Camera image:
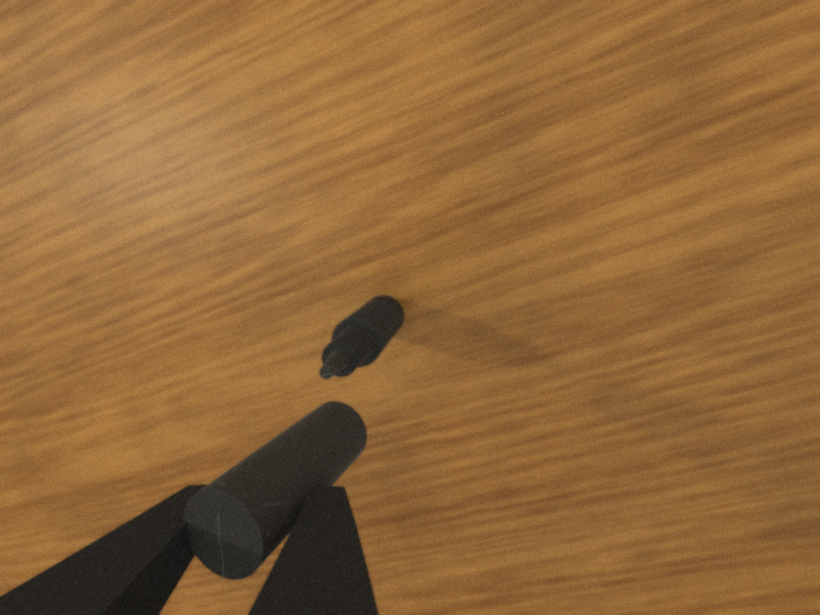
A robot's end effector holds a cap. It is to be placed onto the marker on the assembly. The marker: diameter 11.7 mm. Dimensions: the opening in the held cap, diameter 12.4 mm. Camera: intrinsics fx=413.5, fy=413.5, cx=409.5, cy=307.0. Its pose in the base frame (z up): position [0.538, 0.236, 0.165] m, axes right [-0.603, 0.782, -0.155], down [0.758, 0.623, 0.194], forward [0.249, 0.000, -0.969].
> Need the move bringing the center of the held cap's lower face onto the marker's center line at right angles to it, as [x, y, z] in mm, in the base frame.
[-2.8, -11.2, 0.0]
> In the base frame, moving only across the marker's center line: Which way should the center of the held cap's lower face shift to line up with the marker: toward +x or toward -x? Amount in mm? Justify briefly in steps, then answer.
Move to the right ≈ -7.2 mm, along [-0.61, 0.79, 0.00]
Move toward the bottom of the picture ≈ -9.1 mm, along [0.79, 0.61, 0.00]
x: -7.2 × -0.61 + -9.1 × 0.79 = -2.8 mm
So: 2.8 mm -x
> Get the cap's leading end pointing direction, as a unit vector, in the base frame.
[-0.06, 0.16, -0.99]
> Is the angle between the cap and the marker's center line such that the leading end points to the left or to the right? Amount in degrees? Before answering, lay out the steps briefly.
Leading end at (338, 430)
30 mm back along its center line: (249, 509)
If it were straight, that would be at (277, 523)
The difference has a component of 28.7 px to the left
At about 5.93 px/mm, that's 28.7 / 5.93 = 4.8 mm
Its tail end leans asin(4.8 / 30) = 9° that way, so its leading end points to the right
So: 9° right
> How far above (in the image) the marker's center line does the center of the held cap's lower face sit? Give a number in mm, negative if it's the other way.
-9.1
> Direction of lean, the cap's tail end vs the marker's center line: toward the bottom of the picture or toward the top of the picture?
up
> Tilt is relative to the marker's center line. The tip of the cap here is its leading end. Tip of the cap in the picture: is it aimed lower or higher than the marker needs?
lower
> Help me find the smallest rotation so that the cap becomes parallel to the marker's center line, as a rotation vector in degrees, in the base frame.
[-9, -3, 0]
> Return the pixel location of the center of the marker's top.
(325, 372)
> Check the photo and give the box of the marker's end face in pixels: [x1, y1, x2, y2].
[319, 366, 332, 379]
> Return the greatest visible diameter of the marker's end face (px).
14
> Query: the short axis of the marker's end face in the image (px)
12
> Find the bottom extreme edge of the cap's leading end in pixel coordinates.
(339, 460)
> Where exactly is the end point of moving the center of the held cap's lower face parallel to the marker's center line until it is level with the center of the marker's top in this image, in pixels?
(353, 408)
